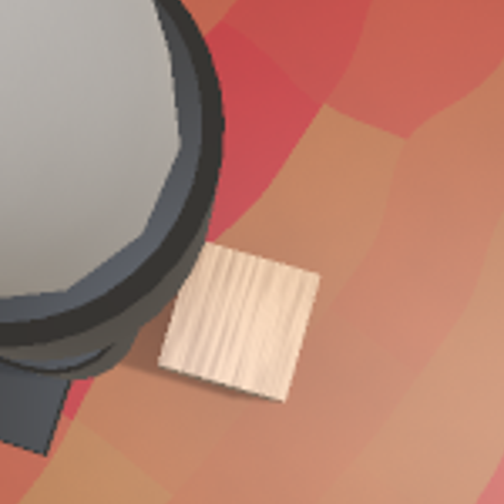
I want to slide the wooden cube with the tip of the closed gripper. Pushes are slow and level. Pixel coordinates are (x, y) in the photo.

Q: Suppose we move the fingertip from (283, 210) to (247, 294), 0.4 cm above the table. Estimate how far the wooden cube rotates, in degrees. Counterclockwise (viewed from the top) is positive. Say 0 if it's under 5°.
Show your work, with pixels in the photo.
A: In the photo, it goes mostly down.
The center of mass is at (236, 324).
The push's line passes through the center of mass.
Pushing down, through the center of mass, slides it with almost no turn.
Answer: 0
